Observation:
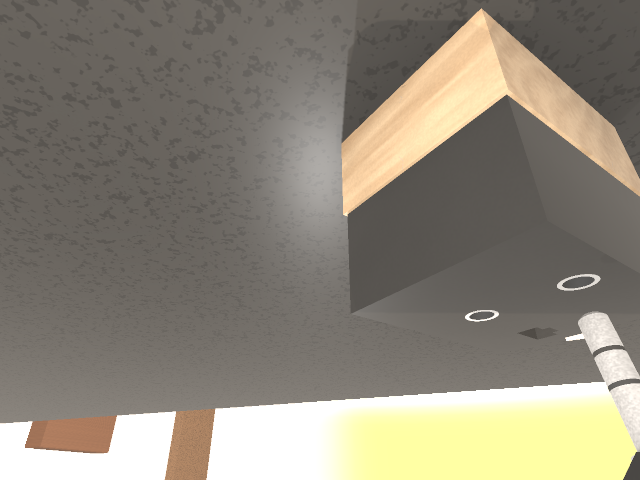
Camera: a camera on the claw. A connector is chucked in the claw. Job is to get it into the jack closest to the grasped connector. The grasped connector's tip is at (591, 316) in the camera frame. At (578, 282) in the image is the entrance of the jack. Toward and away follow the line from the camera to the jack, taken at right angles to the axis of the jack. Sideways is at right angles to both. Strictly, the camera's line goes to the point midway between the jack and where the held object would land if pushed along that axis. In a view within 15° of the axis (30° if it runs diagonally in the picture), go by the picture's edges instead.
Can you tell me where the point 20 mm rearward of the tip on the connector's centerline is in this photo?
(633, 401)

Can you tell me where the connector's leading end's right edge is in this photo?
(601, 313)

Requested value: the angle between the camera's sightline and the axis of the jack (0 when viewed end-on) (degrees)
69°

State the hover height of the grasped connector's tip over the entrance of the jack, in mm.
8.8 mm

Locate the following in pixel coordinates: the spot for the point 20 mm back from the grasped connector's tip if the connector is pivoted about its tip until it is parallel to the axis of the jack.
(621, 406)

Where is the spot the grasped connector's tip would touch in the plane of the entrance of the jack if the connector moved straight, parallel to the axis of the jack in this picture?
(579, 282)

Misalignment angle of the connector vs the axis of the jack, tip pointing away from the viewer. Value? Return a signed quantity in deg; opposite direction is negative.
9

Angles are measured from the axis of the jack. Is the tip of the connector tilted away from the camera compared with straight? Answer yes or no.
yes

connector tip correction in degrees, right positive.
6

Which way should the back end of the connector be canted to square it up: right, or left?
It should be canted left.
